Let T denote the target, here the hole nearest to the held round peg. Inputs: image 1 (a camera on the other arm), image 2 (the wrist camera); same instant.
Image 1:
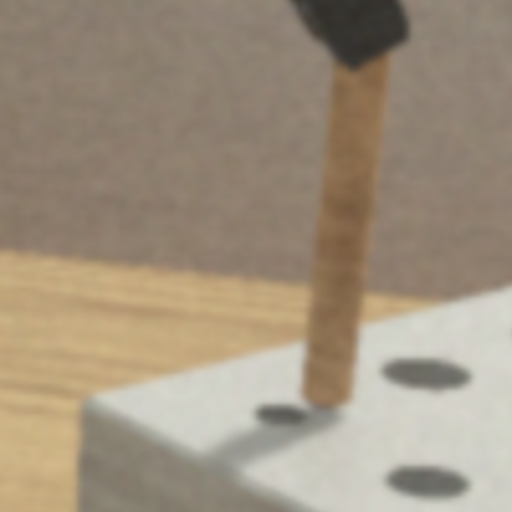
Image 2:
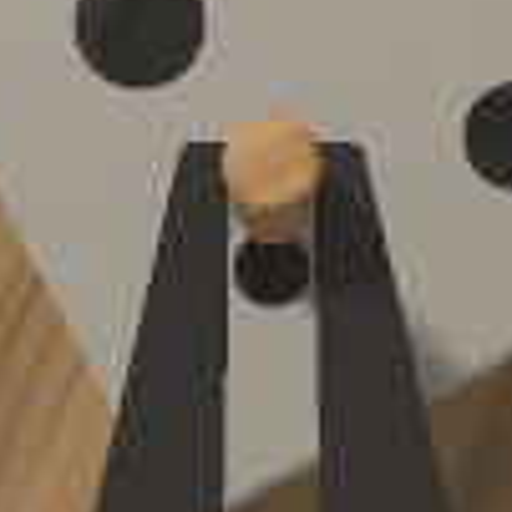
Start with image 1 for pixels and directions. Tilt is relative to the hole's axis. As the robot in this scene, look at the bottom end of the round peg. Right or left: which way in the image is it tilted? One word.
left
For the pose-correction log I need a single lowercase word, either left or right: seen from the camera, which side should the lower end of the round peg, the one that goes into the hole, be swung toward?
right
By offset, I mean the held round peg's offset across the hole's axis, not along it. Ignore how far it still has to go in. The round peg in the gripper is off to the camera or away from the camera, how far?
Away from the camera, 0.9 mm.
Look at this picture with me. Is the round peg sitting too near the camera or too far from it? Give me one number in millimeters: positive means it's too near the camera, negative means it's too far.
-0.9 mm
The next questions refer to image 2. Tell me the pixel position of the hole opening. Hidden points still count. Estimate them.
[271, 269]
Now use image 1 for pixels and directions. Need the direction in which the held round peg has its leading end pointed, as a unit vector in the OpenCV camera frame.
[-0.03, 0.92, 0.40]
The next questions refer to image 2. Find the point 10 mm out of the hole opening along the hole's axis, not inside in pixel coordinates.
[266, 270]
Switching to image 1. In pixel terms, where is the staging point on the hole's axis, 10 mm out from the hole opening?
[288, 299]
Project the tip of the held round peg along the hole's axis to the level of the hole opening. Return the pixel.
[325, 412]
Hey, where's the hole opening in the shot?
[281, 414]
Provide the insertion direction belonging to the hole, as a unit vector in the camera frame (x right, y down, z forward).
[-0.01, 0.93, 0.38]
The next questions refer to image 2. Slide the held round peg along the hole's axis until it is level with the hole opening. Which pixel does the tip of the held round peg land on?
[272, 207]
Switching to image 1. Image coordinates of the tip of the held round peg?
[326, 400]
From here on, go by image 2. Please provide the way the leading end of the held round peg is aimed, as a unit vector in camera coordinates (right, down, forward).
[0.00, 0.11, 0.99]
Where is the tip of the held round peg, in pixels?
[271, 207]
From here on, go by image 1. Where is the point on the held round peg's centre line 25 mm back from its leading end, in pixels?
[357, 104]
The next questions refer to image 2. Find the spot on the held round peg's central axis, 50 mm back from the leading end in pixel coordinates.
[271, 166]
